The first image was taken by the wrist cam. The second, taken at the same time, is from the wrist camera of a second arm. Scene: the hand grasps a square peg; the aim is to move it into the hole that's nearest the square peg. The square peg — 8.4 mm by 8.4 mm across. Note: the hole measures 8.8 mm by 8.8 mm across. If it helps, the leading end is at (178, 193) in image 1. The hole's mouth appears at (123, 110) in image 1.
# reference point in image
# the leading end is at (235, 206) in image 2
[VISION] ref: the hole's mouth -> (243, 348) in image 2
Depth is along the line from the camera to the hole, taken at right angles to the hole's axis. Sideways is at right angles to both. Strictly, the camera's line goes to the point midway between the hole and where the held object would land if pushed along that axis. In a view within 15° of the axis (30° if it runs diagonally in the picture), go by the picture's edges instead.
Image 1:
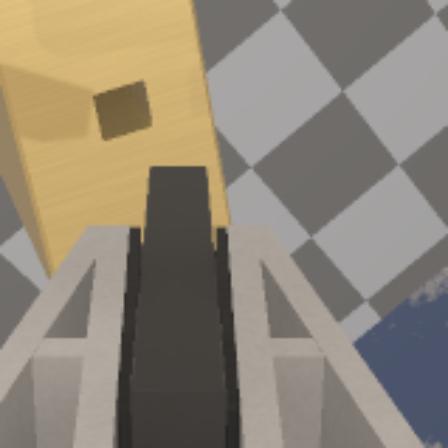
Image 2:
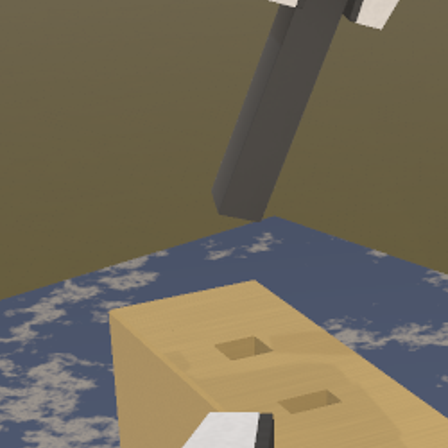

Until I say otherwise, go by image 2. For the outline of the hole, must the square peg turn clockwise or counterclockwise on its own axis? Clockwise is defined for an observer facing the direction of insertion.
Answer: Counterclockwise
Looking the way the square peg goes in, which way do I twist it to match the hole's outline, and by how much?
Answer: Counterclockwise, 12.3°
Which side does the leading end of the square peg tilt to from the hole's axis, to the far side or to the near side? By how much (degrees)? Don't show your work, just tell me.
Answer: Far side, 11.3°
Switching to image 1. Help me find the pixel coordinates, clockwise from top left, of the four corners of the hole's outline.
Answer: (92, 95), (144, 79), (153, 126), (102, 141)
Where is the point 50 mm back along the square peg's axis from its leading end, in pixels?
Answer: (178, 309)
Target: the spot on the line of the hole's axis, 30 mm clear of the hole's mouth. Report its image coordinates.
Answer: (182, 199)
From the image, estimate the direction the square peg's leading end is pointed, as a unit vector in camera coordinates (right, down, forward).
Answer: [0.00, -0.24, 0.97]
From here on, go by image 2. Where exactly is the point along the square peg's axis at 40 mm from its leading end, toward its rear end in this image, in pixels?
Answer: (309, 12)
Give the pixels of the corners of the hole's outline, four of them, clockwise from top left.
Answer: (212, 344), (254, 335), (274, 351), (231, 360)
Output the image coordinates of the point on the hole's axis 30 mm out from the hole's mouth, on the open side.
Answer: (235, 197)
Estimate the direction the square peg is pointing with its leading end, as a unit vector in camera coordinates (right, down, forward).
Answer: [-0.36, 0.79, 0.50]
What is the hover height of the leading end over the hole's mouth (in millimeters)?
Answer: 28 mm
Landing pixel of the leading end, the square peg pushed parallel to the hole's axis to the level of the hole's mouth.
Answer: (243, 347)
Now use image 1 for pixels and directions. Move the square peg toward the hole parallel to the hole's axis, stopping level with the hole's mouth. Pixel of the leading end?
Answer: (123, 111)
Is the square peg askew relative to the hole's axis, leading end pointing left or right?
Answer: Right
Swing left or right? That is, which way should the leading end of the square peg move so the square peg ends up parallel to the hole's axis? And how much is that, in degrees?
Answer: Left, 8.1°
